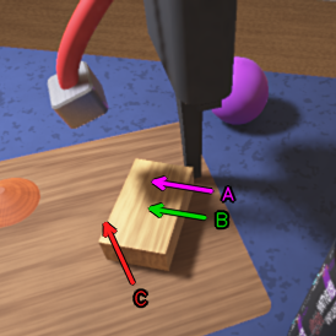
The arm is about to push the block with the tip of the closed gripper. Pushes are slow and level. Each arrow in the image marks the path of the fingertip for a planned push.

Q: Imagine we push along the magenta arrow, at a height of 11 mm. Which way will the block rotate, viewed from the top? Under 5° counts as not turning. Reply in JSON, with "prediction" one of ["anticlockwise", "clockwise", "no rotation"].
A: {"prediction": "anticlockwise"}

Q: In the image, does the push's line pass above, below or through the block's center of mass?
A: Above it

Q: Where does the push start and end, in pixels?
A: From (211, 191) to (154, 181)
